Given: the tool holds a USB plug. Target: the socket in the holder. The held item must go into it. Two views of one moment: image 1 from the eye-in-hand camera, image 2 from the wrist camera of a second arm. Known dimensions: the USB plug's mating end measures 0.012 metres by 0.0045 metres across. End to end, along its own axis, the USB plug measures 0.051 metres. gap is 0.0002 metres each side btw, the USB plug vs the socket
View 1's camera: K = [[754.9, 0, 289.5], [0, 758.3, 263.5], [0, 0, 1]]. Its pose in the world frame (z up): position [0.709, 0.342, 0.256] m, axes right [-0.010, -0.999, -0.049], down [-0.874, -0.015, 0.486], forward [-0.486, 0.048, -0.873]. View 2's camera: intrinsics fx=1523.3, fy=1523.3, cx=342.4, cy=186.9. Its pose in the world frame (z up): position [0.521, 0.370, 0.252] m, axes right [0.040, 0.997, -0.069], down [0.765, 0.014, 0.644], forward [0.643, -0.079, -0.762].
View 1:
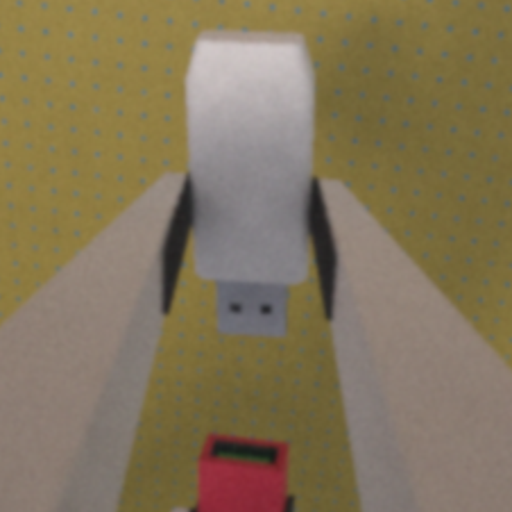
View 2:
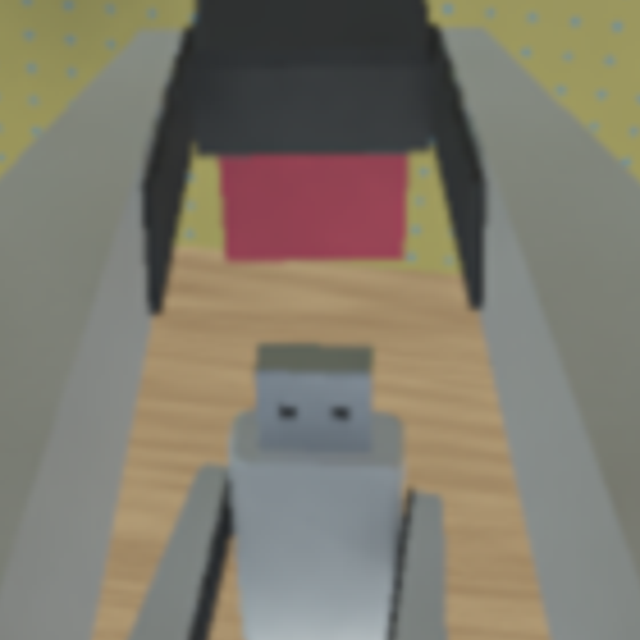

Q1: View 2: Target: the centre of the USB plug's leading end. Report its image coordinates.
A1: (314, 357)
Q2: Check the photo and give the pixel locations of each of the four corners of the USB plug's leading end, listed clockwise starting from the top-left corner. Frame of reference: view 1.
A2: (221, 319), (287, 323), (285, 338), (217, 334)
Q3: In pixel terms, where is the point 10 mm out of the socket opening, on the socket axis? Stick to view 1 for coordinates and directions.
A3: (245, 406)
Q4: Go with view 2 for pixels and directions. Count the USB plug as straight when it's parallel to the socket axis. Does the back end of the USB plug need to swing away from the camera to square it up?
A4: Yes
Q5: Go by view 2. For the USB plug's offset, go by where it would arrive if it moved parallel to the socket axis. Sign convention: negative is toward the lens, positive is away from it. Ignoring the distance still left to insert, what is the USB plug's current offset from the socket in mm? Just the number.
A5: 4.6
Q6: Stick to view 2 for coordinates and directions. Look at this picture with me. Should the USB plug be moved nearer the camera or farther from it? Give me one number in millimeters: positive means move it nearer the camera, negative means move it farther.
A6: +4.6 mm
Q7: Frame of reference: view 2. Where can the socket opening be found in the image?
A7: (314, 228)
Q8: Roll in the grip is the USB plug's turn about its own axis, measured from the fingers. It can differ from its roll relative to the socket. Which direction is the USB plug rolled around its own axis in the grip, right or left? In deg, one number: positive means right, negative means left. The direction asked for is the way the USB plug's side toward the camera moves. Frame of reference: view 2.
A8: 5.7
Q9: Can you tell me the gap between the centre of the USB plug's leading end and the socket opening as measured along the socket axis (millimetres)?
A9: 23.5 mm
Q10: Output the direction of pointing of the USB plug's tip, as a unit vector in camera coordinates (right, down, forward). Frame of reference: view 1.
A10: [-0.02, 0.86, 0.50]
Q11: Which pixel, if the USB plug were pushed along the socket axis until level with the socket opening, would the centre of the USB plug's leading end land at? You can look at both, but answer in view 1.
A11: (250, 436)
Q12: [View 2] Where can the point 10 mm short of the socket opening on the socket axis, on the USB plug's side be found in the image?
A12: (315, 303)
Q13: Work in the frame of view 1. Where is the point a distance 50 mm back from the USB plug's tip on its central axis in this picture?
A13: (250, 40)
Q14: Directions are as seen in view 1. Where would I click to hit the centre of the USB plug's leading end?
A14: (252, 328)
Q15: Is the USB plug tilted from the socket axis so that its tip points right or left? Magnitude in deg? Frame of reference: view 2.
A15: left, 0.5°
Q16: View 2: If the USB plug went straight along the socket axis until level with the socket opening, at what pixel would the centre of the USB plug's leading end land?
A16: (311, 192)
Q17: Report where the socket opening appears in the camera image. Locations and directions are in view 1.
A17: (244, 451)
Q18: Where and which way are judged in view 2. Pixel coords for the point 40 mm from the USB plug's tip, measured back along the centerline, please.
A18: (321, 596)
